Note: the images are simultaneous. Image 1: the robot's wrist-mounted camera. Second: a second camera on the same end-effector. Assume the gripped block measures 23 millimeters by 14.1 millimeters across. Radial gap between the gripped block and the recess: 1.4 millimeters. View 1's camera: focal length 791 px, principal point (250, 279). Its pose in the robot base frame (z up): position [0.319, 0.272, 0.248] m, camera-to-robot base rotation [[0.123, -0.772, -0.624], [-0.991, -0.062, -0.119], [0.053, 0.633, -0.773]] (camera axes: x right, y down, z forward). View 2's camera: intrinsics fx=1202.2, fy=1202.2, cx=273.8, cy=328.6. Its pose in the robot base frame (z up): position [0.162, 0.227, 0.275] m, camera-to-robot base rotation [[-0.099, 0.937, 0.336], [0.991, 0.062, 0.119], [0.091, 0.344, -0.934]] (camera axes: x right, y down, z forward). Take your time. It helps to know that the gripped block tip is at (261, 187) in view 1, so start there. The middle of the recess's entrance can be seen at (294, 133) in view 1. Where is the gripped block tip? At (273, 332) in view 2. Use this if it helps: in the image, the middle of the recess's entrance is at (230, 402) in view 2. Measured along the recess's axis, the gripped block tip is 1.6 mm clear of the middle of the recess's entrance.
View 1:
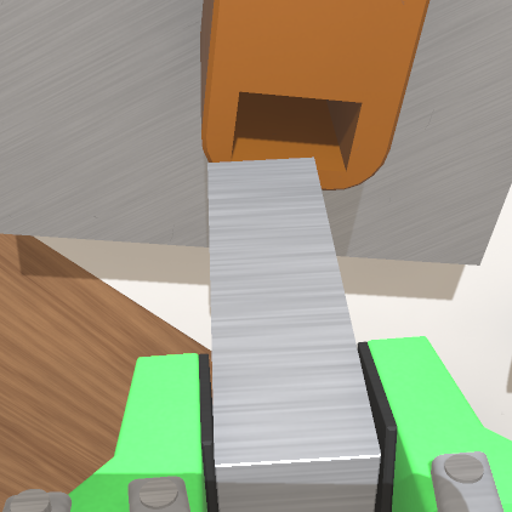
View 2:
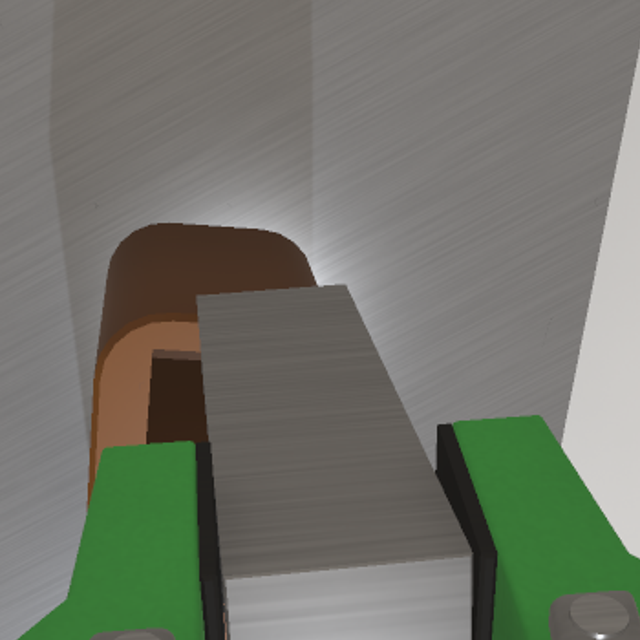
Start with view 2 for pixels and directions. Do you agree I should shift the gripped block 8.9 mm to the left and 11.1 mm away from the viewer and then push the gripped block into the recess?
No. Twist the gripped block 9 degrees clockwise, as seen from its rear end. Then make that move, and slide it straight in.
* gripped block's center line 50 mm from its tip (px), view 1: (280, 344)
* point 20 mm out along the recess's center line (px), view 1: (304, 183)
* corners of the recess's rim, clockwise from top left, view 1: (239, 91), (362, 102), (346, 171), (230, 162)
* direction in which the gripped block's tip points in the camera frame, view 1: [-0.05, -0.63, 0.77]
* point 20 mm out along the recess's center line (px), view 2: (237, 458)
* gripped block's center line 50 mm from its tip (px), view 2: (312, 480)
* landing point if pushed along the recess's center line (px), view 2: (272, 328)
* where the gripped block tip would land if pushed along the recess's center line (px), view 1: (261, 183)
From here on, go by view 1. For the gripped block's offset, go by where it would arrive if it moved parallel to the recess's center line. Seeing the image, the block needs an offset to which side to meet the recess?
The right
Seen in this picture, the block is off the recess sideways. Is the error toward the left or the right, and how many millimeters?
Toward the left, 9.0 mm
